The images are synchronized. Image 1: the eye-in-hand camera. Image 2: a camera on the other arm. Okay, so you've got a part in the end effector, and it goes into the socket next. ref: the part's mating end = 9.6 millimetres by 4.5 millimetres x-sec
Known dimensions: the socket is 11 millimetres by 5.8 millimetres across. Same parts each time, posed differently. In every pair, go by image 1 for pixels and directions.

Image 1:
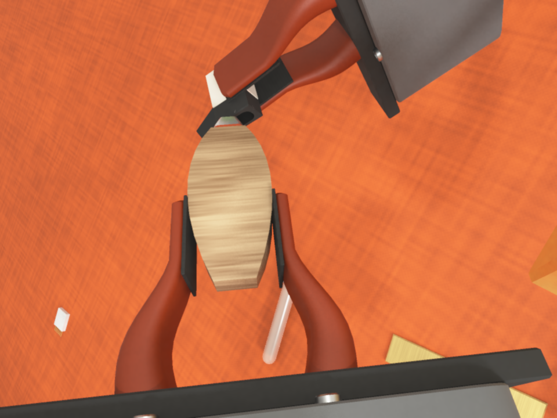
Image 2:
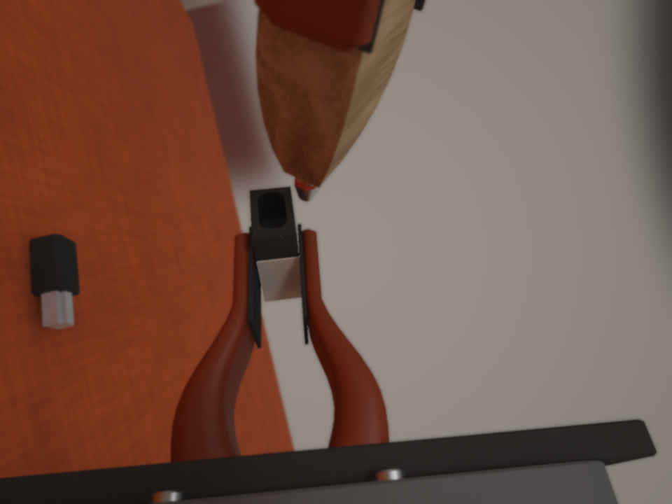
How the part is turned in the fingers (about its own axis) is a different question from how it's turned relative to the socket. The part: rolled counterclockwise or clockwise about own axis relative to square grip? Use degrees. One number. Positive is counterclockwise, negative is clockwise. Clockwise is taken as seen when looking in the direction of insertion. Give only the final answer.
0
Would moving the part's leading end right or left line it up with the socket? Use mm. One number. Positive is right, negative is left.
4

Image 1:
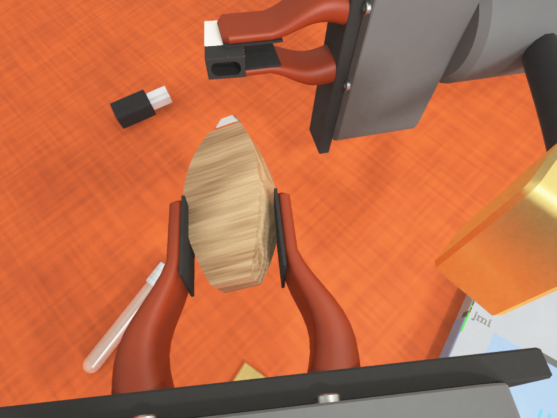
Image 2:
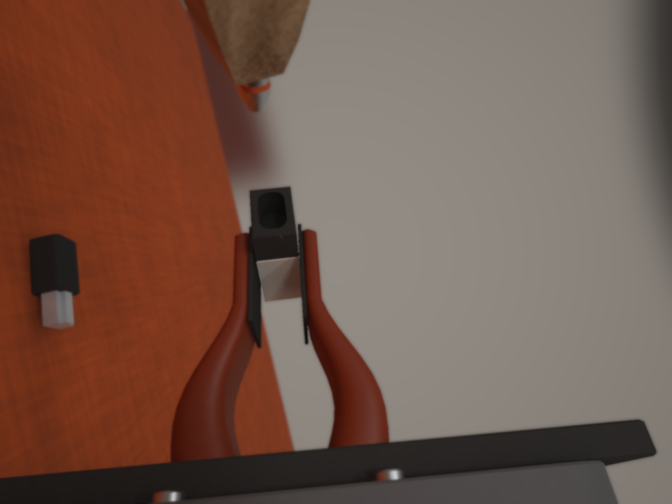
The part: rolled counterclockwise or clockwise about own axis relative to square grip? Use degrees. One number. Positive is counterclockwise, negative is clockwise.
21
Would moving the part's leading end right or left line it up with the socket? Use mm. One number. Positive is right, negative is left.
0
